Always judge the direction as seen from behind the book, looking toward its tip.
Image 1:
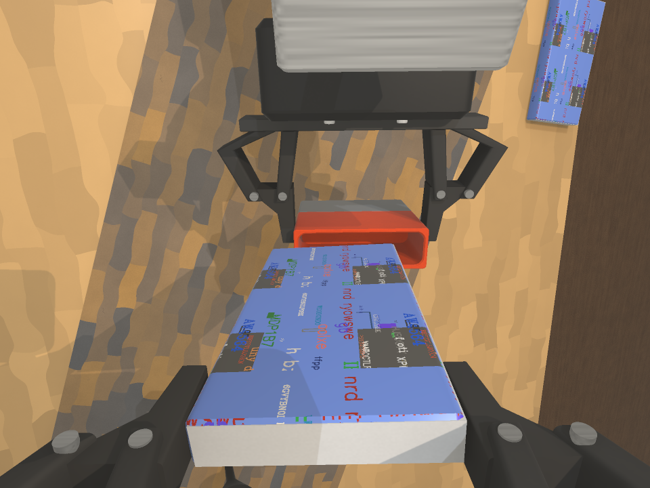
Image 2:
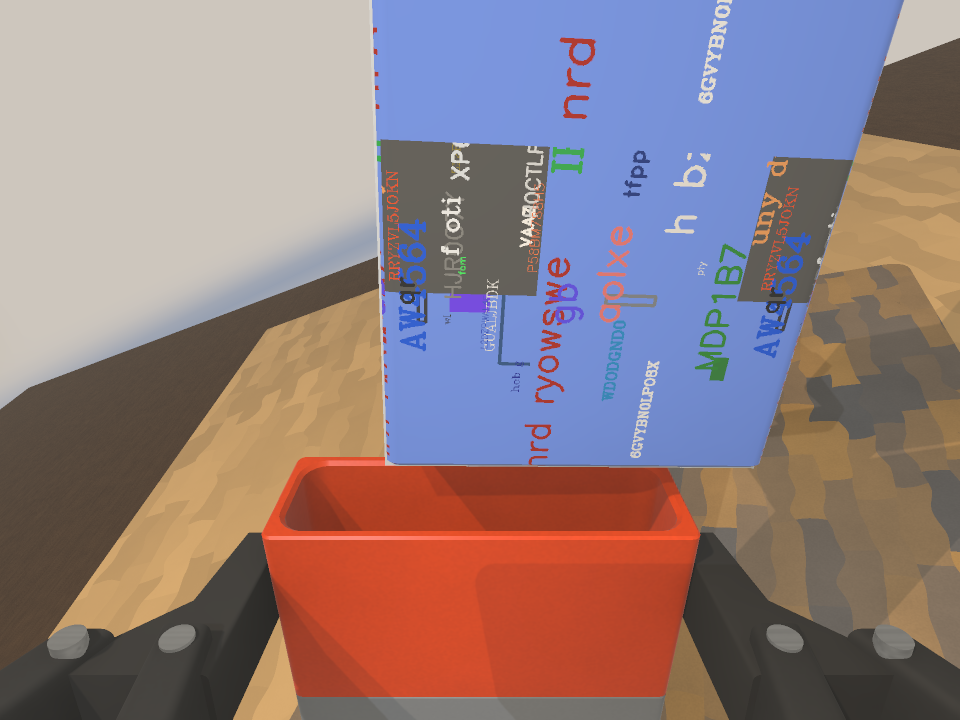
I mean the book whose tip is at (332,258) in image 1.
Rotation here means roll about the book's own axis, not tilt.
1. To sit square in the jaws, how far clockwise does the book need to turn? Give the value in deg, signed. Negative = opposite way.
3

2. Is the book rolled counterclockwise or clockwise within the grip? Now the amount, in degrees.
3° counterclockwise
